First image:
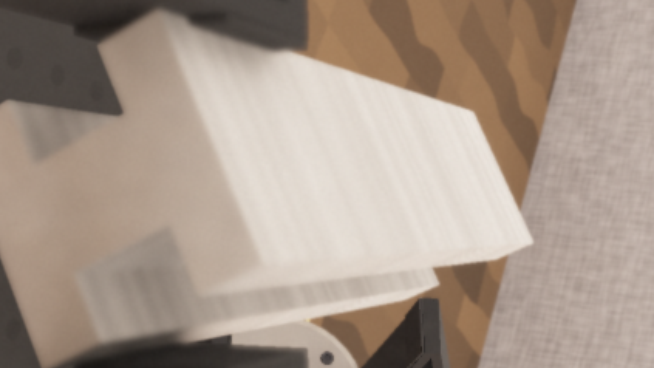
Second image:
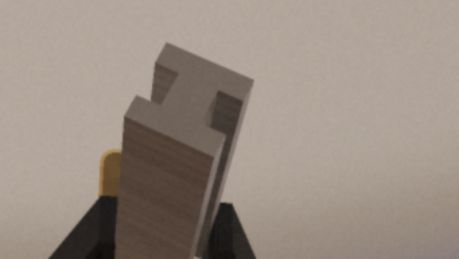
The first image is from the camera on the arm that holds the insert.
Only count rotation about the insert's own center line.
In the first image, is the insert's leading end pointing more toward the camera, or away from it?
Away
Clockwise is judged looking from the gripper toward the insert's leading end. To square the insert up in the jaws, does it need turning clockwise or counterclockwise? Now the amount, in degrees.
25 degrees clockwise
